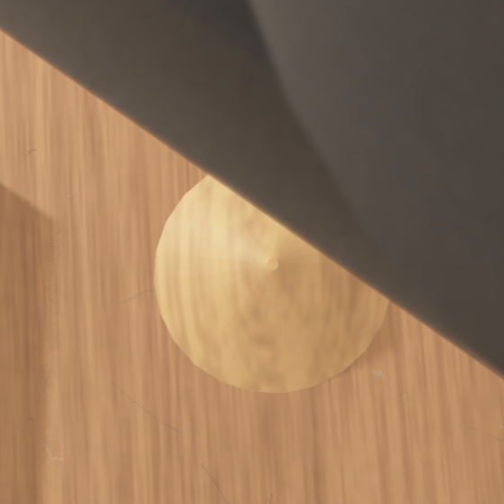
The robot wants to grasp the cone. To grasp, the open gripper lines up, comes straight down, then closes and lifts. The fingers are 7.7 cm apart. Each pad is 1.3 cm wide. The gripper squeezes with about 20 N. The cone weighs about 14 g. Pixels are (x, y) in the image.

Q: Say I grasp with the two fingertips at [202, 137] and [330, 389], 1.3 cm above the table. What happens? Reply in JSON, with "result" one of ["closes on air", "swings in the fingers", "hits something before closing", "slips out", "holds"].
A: {"result": "slips out"}
